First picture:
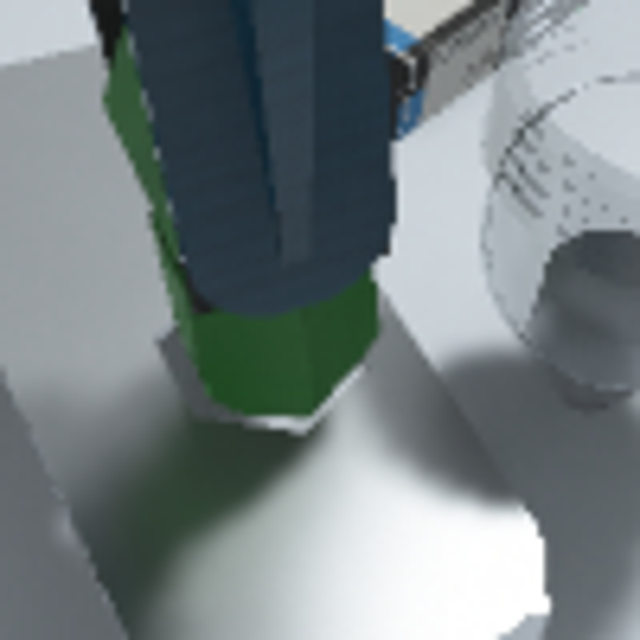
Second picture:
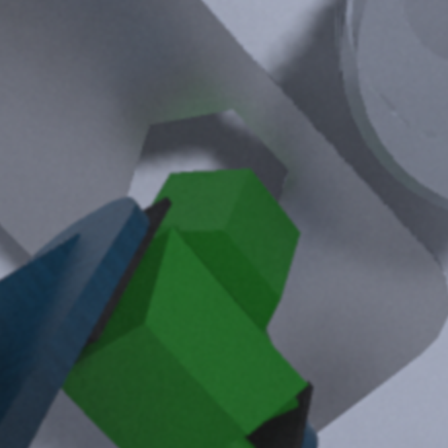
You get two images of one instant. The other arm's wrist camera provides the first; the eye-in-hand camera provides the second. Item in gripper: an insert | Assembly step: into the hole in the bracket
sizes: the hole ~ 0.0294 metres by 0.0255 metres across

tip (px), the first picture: (282, 365)
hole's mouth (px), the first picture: (259, 352)
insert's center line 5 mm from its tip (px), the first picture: (278, 341)
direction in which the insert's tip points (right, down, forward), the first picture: [0.15, 0.55, 0.82]
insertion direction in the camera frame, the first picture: [-0.05, 0.58, 0.81]
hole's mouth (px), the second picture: (206, 186)
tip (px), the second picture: (230, 213)
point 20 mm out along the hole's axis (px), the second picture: (200, 232)
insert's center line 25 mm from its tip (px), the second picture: (197, 290)
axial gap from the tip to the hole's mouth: 3.1 mm
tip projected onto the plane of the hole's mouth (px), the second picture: (230, 206)
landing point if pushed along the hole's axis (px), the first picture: (280, 380)
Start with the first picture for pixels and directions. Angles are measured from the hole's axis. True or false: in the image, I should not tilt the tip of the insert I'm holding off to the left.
False
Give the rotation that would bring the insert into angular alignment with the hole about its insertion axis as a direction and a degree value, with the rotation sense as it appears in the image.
anticlockwise 4.0 deg
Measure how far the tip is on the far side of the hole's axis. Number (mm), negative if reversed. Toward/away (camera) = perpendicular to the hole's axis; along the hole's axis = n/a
-4.5
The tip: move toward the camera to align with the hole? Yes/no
no
